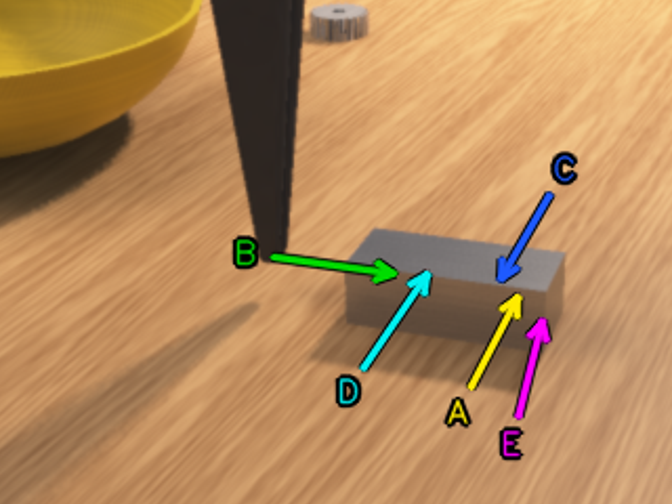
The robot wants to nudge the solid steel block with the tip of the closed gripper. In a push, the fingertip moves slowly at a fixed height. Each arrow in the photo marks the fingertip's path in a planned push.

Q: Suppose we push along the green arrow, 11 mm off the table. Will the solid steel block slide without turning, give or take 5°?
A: Yes

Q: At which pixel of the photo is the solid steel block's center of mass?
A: (455, 288)

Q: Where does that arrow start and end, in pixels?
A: From (273, 257) to (393, 273)
